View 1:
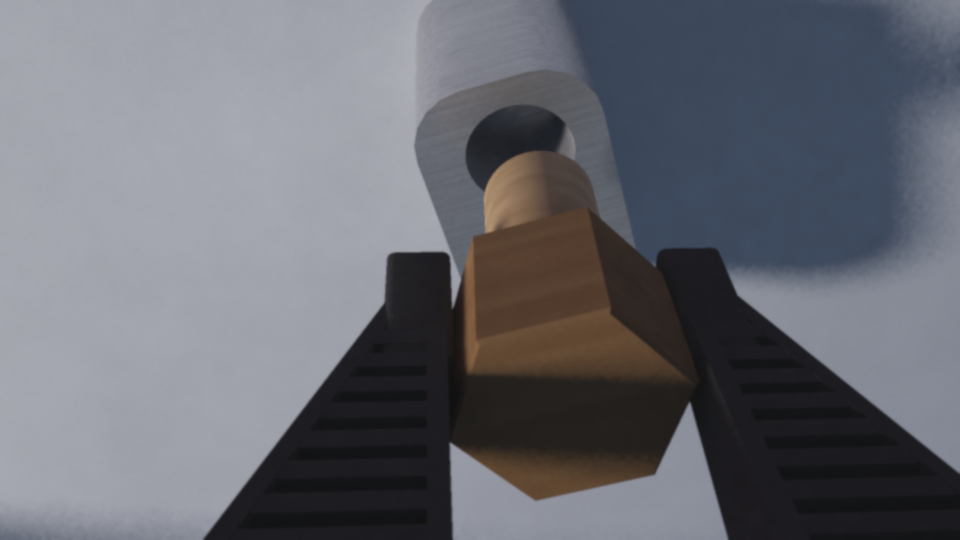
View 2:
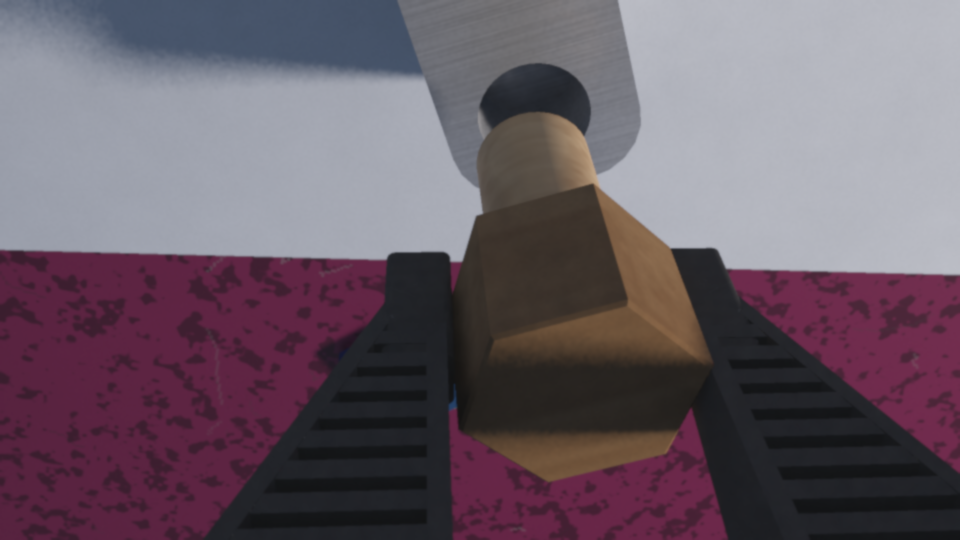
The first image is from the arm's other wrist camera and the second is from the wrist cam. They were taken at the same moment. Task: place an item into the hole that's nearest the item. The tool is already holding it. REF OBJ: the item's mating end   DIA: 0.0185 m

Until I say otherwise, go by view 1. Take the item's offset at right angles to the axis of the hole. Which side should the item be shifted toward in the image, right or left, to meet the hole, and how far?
Left, 2 mm
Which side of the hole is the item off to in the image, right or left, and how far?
Right, 2 mm
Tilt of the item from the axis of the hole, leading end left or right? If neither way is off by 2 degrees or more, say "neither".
neither
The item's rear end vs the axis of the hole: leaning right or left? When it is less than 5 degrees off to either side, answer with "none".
none
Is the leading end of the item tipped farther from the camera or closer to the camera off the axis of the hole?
farther
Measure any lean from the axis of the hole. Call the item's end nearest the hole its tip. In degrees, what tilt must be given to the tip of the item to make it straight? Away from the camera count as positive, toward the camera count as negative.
-3.1°
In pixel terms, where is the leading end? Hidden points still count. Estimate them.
[538, 196]
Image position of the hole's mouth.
[520, 154]
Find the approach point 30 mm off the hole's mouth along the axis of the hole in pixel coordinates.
[535, 248]
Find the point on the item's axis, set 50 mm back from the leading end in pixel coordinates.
[566, 386]
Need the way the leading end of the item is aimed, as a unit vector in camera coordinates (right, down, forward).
[-0.02, -0.54, 0.84]
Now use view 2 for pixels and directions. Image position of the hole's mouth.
[534, 116]
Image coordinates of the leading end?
[531, 156]
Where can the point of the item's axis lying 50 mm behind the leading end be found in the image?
[578, 370]
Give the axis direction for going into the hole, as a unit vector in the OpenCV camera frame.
[-0.05, -0.59, 0.81]
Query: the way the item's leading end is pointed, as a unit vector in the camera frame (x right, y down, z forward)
[-0.07, -0.62, 0.78]
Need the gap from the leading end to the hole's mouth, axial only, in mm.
15 mm
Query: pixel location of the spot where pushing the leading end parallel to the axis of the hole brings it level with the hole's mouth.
[524, 116]
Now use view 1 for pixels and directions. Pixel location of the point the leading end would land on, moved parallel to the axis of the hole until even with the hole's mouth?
[530, 154]
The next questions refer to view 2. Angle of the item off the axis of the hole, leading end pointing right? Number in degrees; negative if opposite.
-0.9
